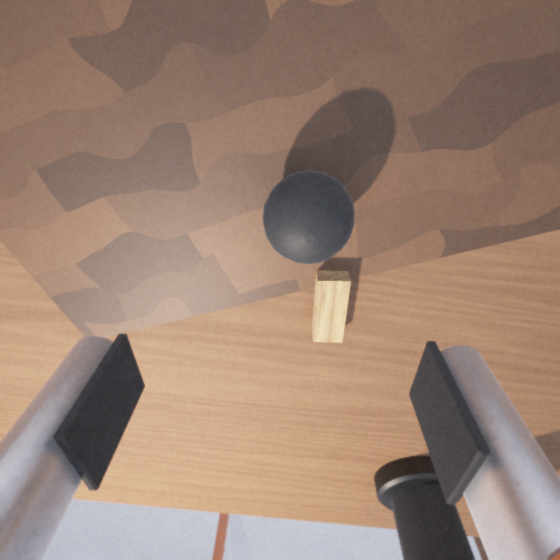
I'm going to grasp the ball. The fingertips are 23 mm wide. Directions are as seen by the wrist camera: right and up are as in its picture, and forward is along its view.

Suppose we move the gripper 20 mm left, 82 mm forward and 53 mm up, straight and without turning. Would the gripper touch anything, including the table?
Yes

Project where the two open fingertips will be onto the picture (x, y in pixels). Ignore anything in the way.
(165, 226) and (315, 229)

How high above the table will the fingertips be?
22 mm

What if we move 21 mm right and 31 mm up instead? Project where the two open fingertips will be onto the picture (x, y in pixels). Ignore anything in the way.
(208, 257) and (490, 262)

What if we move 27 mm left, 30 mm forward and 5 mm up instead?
(102, 329) and (313, 334)

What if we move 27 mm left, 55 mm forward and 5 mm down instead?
(131, 342) and (308, 346)
